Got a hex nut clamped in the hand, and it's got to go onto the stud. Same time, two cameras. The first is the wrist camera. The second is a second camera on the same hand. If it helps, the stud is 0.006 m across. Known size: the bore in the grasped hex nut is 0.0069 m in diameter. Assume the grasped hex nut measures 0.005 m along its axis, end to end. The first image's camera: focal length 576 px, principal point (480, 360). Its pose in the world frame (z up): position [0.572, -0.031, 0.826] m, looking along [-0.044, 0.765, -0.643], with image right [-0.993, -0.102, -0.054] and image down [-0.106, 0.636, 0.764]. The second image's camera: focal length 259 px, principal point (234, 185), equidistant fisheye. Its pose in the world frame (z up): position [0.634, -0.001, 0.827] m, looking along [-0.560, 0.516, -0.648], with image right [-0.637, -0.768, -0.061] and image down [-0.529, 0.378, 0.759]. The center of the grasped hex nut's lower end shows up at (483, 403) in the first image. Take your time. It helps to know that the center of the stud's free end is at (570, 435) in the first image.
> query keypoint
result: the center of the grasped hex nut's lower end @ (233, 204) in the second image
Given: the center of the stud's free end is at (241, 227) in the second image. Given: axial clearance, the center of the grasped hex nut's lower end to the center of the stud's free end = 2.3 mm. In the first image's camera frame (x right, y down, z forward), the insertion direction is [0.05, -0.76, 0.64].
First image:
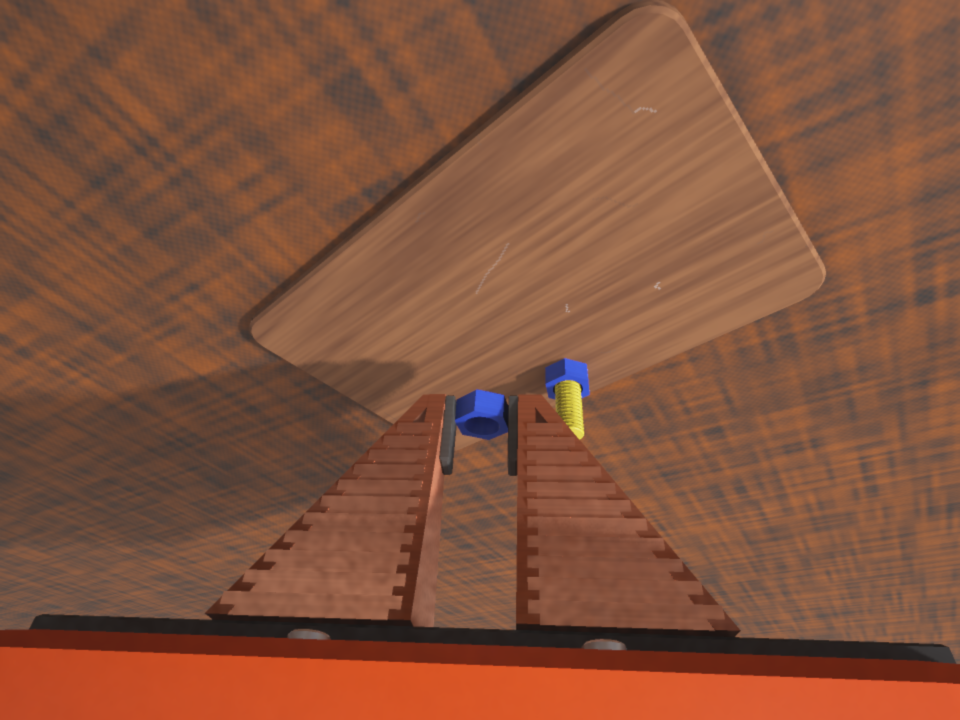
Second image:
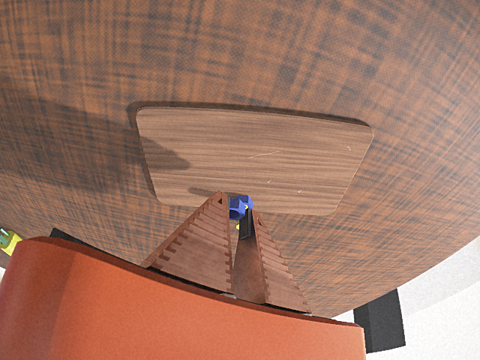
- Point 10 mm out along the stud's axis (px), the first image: (572, 476)
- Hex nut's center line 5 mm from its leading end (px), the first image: (481, 425)
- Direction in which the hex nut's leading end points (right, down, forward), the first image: [0.07, -0.80, 0.60]
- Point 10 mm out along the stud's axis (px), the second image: (240, 244)
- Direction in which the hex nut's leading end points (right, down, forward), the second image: [0.12, -0.77, 0.63]
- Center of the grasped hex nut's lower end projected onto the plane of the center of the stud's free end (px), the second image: (233, 200)
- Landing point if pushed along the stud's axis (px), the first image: (484, 394)
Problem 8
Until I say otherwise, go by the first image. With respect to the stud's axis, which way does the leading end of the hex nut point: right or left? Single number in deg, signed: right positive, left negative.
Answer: +1
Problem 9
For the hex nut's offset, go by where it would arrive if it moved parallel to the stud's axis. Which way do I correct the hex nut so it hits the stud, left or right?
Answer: right
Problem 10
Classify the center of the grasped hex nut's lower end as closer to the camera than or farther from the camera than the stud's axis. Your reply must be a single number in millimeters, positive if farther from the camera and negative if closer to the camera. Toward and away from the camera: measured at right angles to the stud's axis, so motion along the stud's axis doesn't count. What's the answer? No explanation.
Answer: -14.7
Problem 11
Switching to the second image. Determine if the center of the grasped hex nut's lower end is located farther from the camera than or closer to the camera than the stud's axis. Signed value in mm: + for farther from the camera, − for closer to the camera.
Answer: -22.7
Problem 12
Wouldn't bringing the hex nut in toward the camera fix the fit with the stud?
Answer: No
